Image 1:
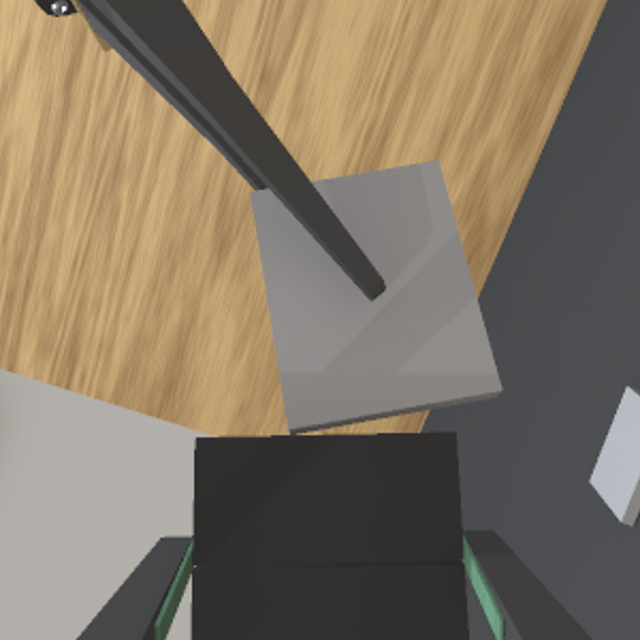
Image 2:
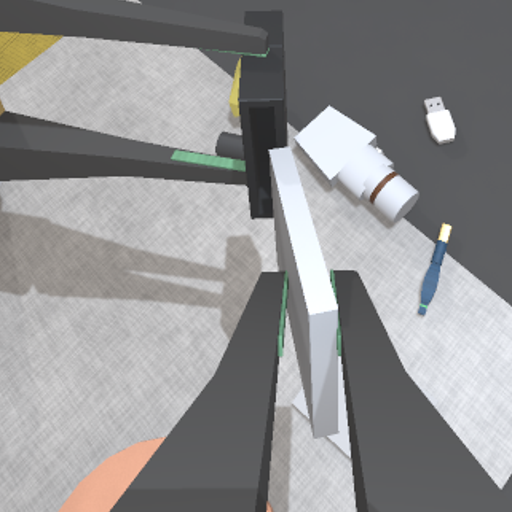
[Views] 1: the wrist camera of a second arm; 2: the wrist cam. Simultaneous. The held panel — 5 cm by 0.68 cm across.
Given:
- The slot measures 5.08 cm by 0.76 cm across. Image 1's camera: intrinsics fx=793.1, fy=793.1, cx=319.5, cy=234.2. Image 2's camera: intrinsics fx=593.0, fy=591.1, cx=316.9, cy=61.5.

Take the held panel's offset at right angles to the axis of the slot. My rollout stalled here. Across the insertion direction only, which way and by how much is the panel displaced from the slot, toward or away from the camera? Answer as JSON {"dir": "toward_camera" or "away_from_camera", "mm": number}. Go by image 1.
{"dir": "away_from_camera", "mm": 6}
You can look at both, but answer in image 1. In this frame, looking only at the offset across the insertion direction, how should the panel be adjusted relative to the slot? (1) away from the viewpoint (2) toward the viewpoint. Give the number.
2
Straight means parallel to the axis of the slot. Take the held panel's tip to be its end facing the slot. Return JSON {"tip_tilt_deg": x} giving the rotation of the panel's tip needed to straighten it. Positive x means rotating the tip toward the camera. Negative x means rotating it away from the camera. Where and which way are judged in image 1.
{"tip_tilt_deg": -9.1}
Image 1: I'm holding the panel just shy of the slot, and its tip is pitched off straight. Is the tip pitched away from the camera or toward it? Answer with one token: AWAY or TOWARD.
TOWARD
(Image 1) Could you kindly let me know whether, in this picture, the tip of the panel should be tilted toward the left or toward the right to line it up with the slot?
The tip should be tilted toward the left.
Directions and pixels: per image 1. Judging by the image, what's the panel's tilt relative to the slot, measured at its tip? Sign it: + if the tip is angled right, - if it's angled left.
9.5°
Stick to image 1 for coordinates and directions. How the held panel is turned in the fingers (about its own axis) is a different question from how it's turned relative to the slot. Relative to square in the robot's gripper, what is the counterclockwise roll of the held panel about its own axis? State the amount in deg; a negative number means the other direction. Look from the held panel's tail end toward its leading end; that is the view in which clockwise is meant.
+1.1
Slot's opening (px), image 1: (325, 435)
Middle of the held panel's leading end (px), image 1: (395, 413)
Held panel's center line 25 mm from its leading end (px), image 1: (373, 312)
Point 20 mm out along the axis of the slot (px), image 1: (323, 345)
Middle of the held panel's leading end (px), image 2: (283, 207)
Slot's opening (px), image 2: (265, 164)
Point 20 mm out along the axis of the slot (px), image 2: (264, 215)
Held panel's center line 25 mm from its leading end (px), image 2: (297, 264)
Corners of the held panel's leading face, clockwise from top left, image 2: (268, 149), (290, 146), (295, 258), (276, 262)
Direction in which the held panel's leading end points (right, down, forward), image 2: [-0.22, -0.47, 0.86]
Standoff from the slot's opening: 5 mm
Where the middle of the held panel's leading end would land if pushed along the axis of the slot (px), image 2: (283, 196)
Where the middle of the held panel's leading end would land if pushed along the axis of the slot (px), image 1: (396, 434)
